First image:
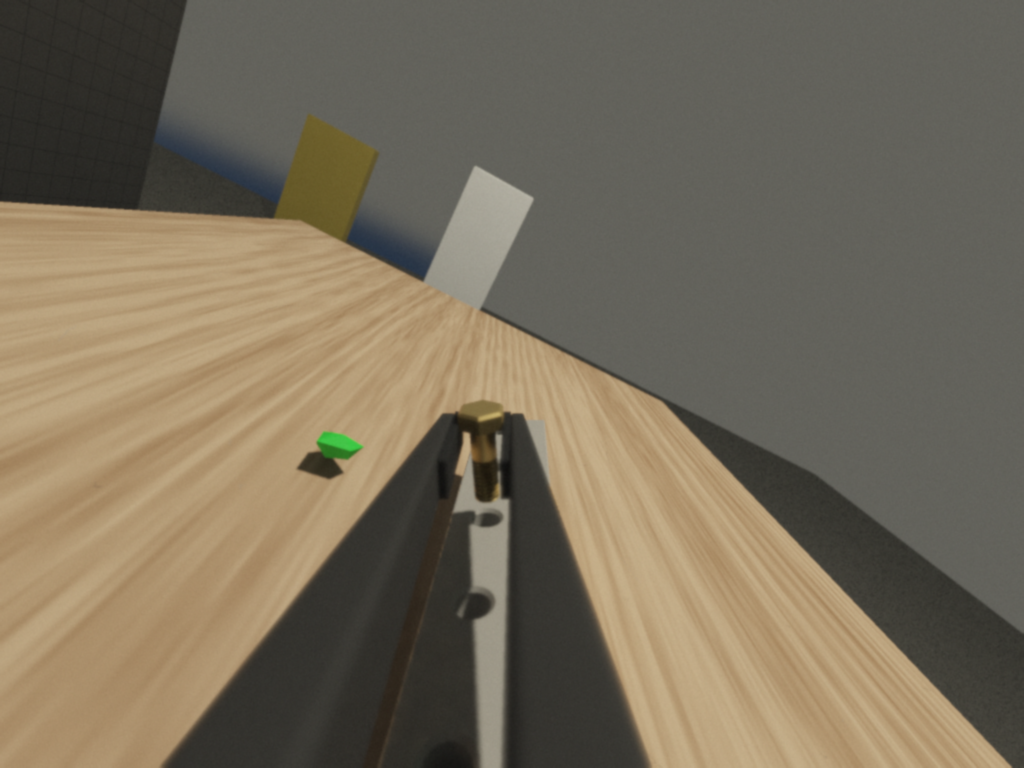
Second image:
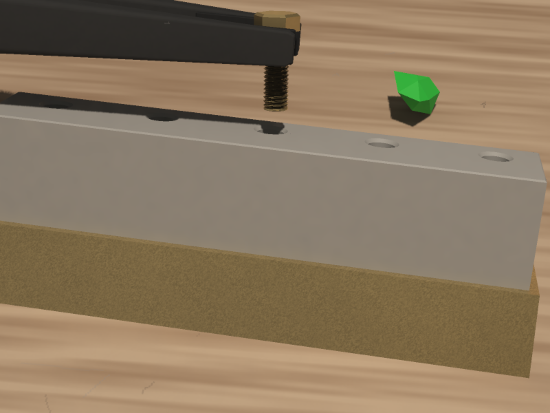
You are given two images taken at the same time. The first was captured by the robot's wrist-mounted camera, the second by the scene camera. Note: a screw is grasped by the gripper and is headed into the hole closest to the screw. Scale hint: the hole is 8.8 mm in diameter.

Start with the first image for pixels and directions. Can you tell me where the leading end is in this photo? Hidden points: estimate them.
(487, 496)
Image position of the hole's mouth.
(486, 517)
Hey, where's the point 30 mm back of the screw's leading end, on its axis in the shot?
(480, 408)
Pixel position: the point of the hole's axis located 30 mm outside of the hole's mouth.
(484, 428)
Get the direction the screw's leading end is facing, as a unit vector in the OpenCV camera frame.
[0.04, 0.93, 0.36]
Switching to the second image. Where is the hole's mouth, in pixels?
(270, 129)
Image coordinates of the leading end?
(275, 109)
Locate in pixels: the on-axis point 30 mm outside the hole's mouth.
(278, 35)
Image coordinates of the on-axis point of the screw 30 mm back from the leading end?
(277, 13)
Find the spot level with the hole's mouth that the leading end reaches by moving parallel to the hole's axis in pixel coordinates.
(273, 130)
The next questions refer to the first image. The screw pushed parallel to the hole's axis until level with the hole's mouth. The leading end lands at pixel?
(487, 515)
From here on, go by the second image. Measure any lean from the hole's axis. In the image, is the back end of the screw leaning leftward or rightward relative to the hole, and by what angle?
Leftward, 4°
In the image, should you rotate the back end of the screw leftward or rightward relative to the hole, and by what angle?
Rightward, 4°
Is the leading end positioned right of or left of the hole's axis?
Right
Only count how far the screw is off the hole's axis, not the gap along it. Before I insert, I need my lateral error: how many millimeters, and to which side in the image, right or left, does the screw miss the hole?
1.0 mm, right
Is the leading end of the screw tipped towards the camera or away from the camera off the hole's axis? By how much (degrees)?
Towards, 3°
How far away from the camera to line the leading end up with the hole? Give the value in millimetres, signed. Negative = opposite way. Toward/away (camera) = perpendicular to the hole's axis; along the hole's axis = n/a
0.4
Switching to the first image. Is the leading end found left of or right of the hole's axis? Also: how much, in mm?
Right, 0.4 mm
